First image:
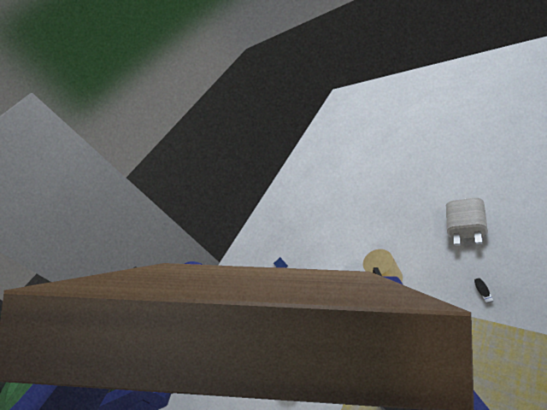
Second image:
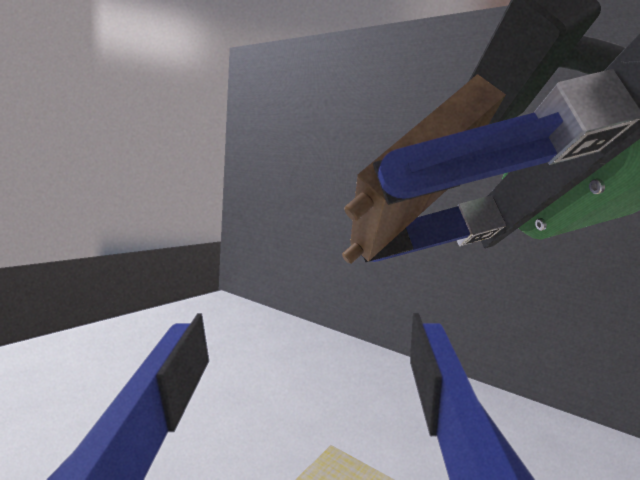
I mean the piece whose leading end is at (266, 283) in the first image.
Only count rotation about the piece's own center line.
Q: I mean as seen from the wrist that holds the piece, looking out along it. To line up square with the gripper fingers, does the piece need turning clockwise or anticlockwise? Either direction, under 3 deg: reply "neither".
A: neither
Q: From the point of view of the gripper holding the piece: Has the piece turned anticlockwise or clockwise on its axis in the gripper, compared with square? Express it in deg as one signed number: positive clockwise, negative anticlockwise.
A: 2
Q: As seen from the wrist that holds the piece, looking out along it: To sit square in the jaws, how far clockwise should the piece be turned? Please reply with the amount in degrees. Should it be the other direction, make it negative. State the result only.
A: -2
